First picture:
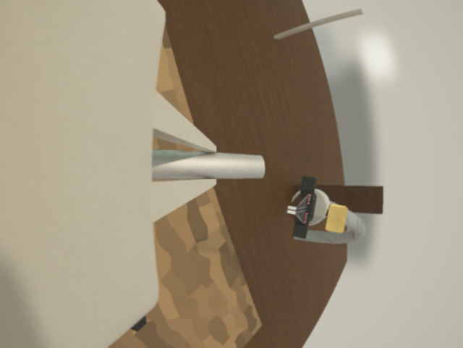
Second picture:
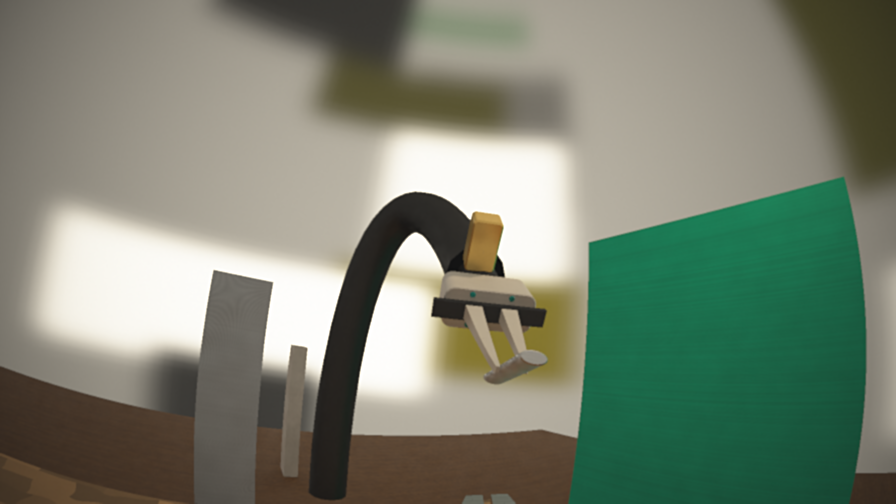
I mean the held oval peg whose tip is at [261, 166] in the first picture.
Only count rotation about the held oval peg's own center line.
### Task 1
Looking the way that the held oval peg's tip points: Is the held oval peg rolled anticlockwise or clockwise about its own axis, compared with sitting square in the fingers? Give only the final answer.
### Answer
Anticlockwise

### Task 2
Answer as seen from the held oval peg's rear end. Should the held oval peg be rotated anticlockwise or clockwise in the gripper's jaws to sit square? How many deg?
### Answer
Clockwise, 7 degrees
